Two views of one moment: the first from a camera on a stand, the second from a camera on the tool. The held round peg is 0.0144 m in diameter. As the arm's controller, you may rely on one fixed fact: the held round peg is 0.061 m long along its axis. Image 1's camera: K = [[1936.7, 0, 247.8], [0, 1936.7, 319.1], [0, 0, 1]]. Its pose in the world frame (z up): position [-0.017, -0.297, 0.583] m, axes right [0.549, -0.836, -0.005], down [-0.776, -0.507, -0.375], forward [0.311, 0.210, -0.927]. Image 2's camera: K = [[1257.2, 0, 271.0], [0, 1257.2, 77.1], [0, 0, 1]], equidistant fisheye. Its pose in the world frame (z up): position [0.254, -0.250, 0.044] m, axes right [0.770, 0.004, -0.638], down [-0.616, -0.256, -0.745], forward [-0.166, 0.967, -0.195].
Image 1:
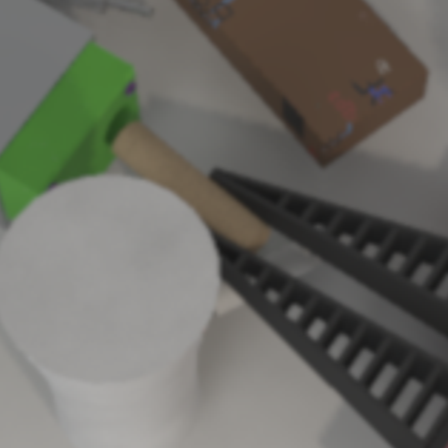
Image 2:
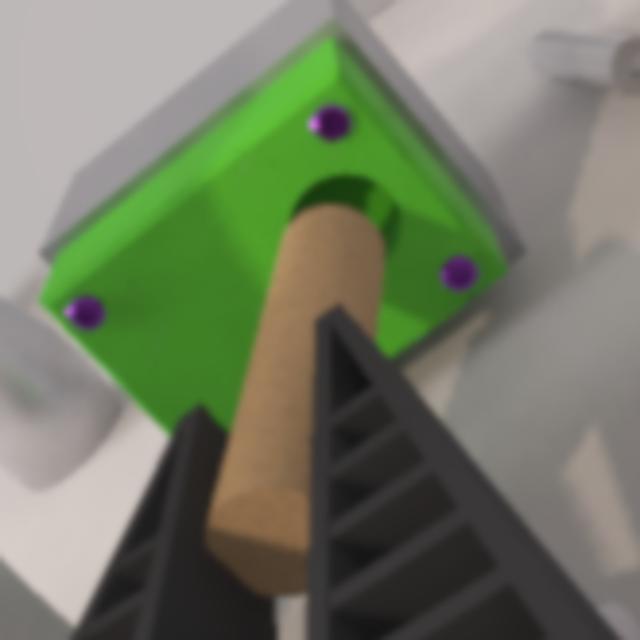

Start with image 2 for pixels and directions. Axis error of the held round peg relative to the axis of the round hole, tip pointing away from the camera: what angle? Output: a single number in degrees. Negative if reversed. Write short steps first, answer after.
If it were straight, the held round peg would be seen about 23° from end-on
It's seen about 29° from end-on
Its tail end leans 29 - 23 = 6° away from the camera, so its tip points towards the camera
Final answer: -6
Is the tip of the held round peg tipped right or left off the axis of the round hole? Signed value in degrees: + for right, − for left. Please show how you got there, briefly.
Tip at (333, 252)
50 mm back along its center line: (291, 479)
If it were straight, that would be at (353, 440)
The difference has a component of 66.8 px left
At about 9.74 px/mm, that's 66.8 / 9.74 = 6.9 mm
Its tail end leans asin(6.9 / 50) = 8° that way, so its tip points right
Final answer: 8
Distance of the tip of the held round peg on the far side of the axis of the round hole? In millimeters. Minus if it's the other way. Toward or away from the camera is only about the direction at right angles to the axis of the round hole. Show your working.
Image 2: tip at (333, 252), round hole at (345, 226)
Image 1: tip at (127, 137), round hole at (117, 124)
Let g be the gap along the axis, d the offset away from image 2's camera, and s the offset to the right in image 2
s ≈ -2.2 mm
In image 2 it looks 3.2 mm out along the axis: 0.37 g + 0.93 d + 0.02 s = 3.2
In image 1 it looks 5.1 mm out along the axis: 0.95 g + 0.19 d + 0.25 s = 5.1
Solving: g = 5.7 mm, d = 1.2 mm
Final answer: 1.2
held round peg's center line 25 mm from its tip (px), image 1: (179, 181)
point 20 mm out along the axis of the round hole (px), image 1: (165, 152)
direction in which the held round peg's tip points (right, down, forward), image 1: [-0.74, -0.62, 0.26]
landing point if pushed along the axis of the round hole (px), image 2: (331, 236)
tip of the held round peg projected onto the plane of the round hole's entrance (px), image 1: (113, 129)
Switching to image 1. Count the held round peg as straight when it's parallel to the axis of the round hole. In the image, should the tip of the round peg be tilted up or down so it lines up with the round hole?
down
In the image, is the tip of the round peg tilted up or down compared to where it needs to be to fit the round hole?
up
